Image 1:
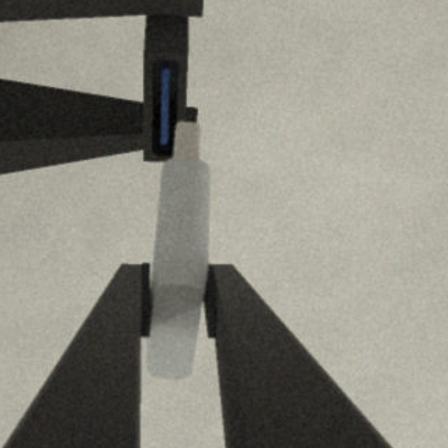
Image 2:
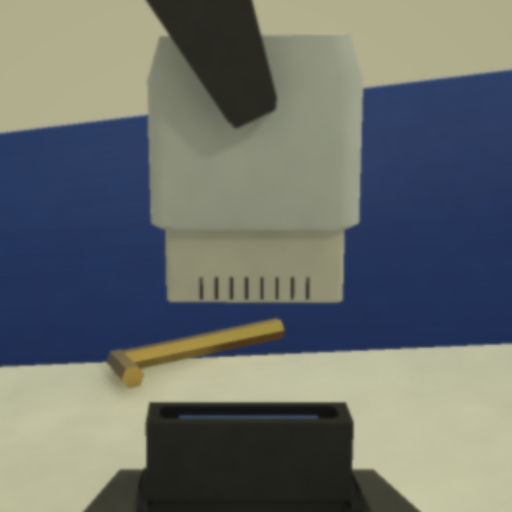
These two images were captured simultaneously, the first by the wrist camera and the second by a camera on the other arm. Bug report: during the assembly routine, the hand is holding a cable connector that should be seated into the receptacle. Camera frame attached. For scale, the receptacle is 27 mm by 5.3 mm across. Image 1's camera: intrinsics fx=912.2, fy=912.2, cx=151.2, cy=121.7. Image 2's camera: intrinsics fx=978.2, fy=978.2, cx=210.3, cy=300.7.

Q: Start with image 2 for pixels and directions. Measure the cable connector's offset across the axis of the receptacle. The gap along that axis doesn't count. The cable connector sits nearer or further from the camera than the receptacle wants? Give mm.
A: Further, 4.1 mm.
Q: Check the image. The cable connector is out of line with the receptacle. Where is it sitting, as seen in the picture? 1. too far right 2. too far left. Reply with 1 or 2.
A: 1
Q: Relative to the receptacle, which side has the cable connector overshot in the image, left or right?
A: Right
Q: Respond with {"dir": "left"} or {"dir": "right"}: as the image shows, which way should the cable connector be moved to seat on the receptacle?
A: {"dir": "left"}
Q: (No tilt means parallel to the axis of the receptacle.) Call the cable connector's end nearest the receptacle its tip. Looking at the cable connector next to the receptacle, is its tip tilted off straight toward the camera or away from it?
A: Its tip is tilted off away from the camera.
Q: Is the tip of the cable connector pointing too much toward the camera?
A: No
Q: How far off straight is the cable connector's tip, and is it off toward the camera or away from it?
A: 2.0°, away from the camera
